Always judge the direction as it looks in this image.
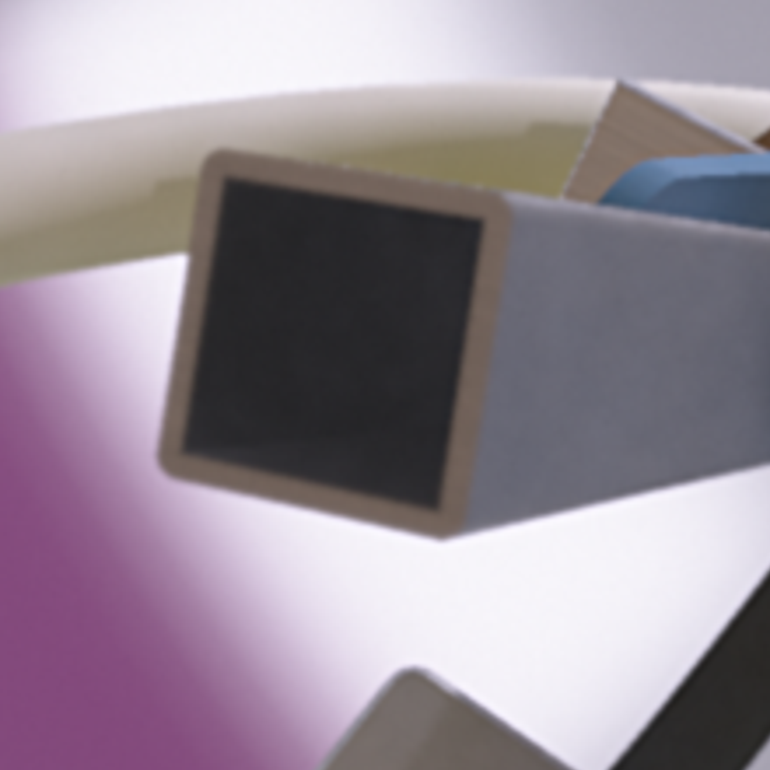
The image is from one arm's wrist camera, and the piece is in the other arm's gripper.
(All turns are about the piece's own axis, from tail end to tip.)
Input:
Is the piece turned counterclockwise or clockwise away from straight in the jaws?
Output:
Counterclockwise
